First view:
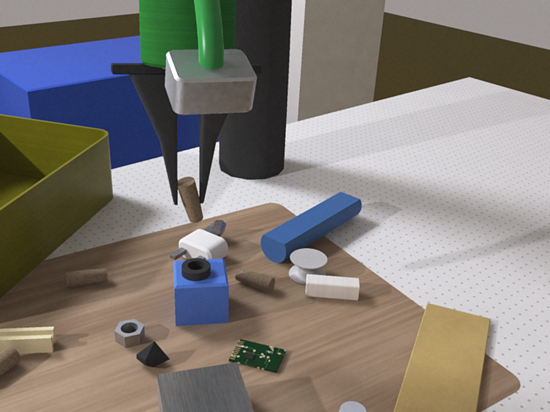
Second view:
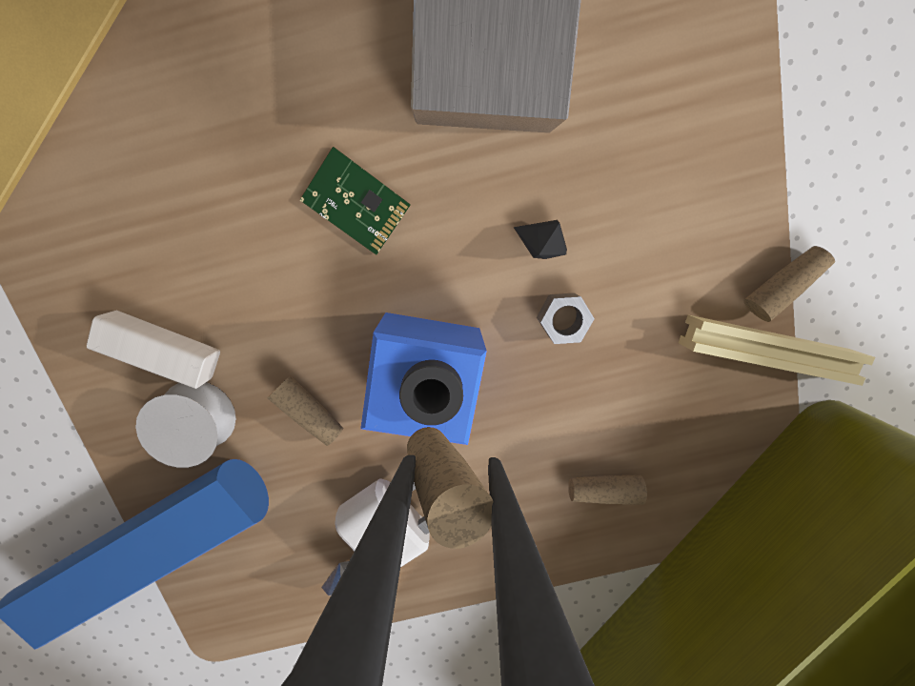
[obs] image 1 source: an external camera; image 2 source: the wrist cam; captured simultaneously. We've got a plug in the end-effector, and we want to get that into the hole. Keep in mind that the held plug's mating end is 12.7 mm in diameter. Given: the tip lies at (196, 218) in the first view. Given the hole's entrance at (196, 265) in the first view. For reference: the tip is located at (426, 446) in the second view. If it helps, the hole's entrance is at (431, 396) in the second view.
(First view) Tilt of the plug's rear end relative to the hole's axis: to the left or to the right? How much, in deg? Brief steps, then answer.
Tip at (196, 218)
30 mm back along its center line: (186, 185)
If it were straight, that would be at (195, 181)
The difference has a component of 9.4 px to the left
At about 1.41 px/mm, that's 9.4 / 1.41 = 6.7 mm
Its rear end leans asin(6.7 / 30) = 13° that way, so its tip points to the right
Answer: left, 13°
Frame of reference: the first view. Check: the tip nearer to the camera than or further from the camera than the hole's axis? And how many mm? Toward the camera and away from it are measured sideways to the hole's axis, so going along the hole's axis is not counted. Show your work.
The first view: tip at (196, 218), hole at (196, 265)
The second view: tip at (426, 446), hole at (431, 396)
Let g be the gap along the axis, d the offset away from the first view's camera, and s the offset to the right in the first view
s ≈ 0.7 mm
In the first view it looks 34.4 mm out along the axis: 0.84 g + 0.54 d = 34.4
In the second view it looks 12.7 mm out along the axis: 0.37 g + 0.92 d - 0.12 s = 12.7
Solving: g = 43.2 mm, d = -3.5 mm
Answer: nearer, 3.5 mm
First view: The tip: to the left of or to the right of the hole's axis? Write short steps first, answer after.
Tip at (196, 218), hole at (196, 265)
Gap along the axis ≈ 43.3 mm
Pushed straight in, it lands at (196, 267)
Its miss has a component of 0.9 px to the right
Scale that way ≈ 1.31 px/mm
Offset = 0.9 / 1.31 = 0.7 mm
Answer: right
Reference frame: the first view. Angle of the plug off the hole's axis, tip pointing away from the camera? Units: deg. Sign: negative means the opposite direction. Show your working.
Tip at (196, 218)
30 mm back along its center line: (186, 185)
If it were straight, that would be at (195, 181)
The difference has a component of 1.9 px nearer to the camera
At about 0.6 px/mm, that's 1.9 / 0.6 = 3.2 mm
Its rear end leans asin(3.2 / 30) = 6° that way, so its tip points further from the camera
Answer: +6
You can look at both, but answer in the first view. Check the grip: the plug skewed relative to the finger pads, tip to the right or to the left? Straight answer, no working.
right
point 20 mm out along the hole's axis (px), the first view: (195, 243)
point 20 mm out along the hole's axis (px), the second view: (429, 420)
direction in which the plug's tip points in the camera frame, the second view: [-0.27, -0.20, 0.94]
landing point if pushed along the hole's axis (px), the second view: (431, 386)
